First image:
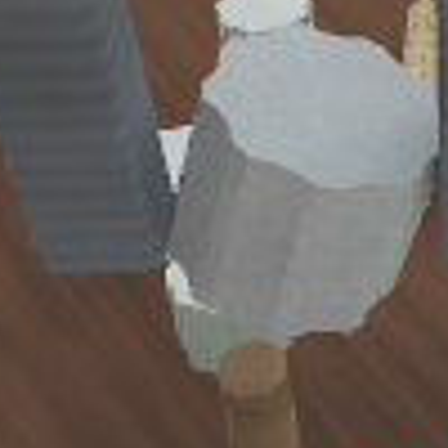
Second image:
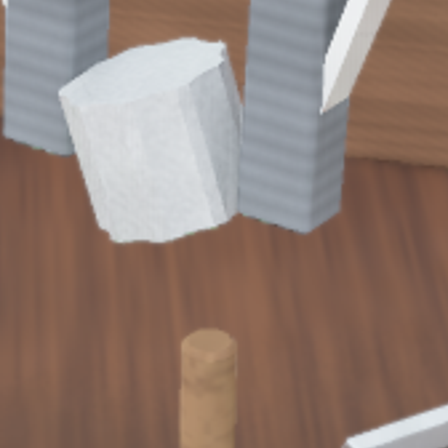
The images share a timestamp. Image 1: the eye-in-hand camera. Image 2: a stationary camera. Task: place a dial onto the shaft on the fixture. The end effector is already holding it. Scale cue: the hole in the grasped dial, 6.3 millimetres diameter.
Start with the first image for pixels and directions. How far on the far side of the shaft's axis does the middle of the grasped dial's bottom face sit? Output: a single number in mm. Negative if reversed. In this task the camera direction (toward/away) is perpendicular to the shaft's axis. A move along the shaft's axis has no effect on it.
-2
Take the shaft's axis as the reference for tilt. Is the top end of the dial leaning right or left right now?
Right
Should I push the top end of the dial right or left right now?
Left
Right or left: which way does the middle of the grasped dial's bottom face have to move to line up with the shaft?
left
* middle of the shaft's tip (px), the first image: [251, 362]
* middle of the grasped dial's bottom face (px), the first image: [282, 253]
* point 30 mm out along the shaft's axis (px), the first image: [200, 87]
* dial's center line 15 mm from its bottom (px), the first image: [329, 107]
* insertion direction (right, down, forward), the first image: [-0.03, 0.77, 0.64]
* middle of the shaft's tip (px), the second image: [209, 340]
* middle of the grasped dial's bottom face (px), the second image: [183, 208]
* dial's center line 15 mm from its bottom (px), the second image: [144, 75]
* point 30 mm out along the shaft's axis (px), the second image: [215, 87]
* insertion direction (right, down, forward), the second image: [-0.06, 0.84, 0.54]
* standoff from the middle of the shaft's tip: 14 mm
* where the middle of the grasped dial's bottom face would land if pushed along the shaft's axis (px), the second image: [181, 324]
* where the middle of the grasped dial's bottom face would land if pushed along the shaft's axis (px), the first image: [299, 370]
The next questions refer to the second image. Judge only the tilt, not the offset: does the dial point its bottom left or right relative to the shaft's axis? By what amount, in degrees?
right, 16 deg
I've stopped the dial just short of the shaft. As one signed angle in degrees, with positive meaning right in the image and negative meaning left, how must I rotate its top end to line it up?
16°
